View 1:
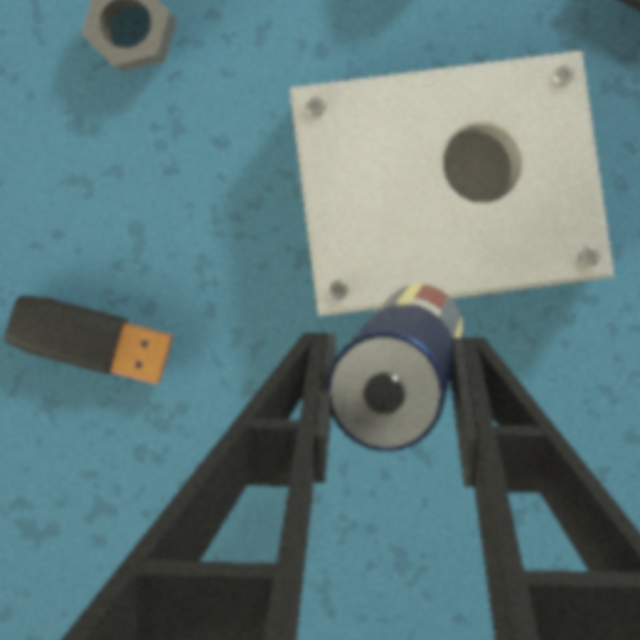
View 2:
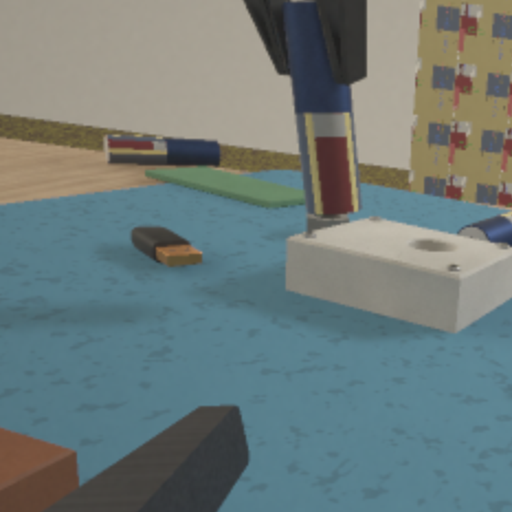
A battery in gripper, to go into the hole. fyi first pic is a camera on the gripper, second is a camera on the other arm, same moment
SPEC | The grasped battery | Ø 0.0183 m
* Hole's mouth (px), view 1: [482, 163]
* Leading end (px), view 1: [420, 325]
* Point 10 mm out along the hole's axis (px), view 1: [487, 160]
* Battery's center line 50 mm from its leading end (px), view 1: [395, 372]
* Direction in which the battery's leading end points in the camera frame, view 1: [0.11, 0.00, 0.99]
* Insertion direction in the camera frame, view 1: [-0.02, 0.06, 1.00]
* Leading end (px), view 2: [334, 211]
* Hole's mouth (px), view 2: [432, 244]
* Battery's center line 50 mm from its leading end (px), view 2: [318, 54]
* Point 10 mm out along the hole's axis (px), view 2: [434, 219]
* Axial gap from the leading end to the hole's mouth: 1.38 cm
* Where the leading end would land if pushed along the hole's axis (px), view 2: [333, 250]
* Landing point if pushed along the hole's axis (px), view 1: [417, 319]
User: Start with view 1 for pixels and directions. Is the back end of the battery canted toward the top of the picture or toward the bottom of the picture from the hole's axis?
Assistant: Down
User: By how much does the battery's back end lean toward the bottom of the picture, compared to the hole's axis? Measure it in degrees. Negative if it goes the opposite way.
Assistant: 3
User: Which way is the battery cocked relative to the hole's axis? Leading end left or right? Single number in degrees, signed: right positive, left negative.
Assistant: 8
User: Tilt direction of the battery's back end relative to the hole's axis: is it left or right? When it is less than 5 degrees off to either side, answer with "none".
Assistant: Left
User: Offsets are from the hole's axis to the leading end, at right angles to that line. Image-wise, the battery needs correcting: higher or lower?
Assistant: Higher
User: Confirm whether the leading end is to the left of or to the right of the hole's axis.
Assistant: Left
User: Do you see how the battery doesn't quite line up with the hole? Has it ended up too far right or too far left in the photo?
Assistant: It's ended up too far left.
